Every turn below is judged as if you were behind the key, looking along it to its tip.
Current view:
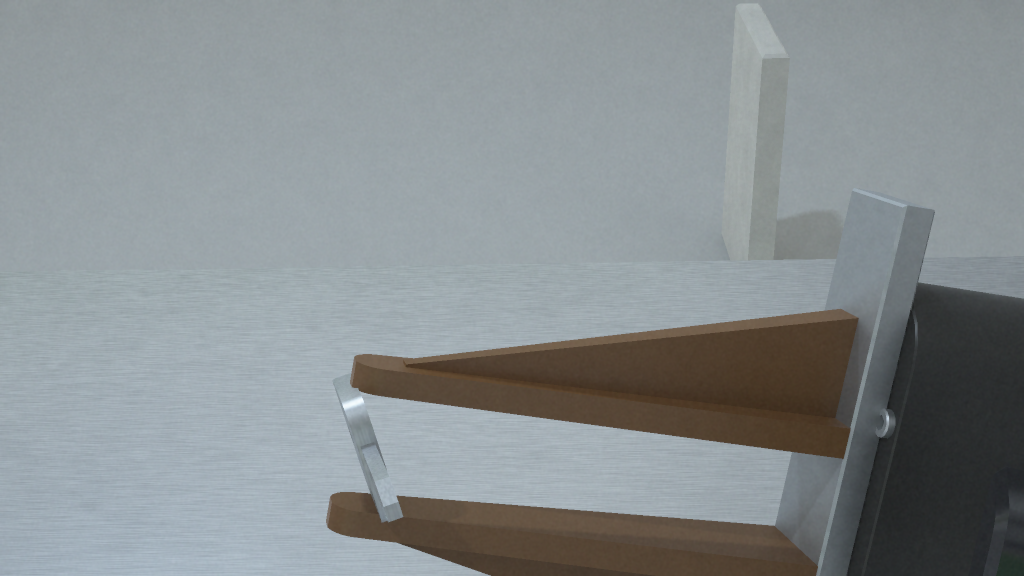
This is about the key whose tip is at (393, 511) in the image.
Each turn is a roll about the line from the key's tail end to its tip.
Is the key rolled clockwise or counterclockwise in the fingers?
clockwise
